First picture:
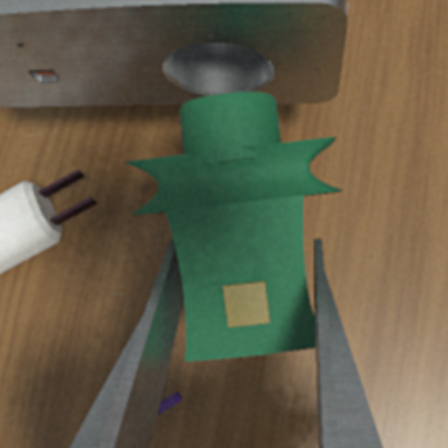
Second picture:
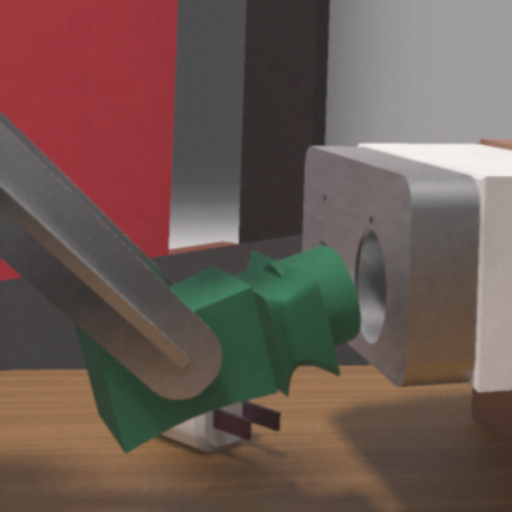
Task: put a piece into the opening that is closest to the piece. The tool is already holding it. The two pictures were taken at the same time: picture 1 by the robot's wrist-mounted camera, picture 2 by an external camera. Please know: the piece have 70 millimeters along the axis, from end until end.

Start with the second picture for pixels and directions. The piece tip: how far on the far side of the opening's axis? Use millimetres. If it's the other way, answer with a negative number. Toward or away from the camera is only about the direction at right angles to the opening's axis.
-2.8
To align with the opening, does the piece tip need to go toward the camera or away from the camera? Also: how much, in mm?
away, 2.8 mm
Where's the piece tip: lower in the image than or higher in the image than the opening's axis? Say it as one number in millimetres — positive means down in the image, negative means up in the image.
1.3
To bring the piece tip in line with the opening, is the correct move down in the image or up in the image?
up
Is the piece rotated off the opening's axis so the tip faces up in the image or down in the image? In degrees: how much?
up, 17°
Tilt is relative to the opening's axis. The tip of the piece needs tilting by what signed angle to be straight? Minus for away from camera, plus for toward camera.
+4°
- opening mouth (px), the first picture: (218, 71)
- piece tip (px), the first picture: (227, 102)
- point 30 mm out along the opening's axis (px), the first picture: (212, 168)
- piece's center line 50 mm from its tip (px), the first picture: (247, 276)
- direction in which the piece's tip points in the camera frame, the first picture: [-0.12, -0.99, 0.09]
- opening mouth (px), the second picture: (369, 285)
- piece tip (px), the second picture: (340, 291)
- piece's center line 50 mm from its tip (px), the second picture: (170, 353)
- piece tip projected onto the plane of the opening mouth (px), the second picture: (372, 290)
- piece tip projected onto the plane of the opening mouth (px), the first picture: (229, 73)
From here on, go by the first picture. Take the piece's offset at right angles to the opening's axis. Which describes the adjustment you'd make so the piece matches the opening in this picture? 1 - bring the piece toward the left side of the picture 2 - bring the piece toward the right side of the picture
1
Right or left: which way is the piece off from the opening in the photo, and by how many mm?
Right, 3.1 mm
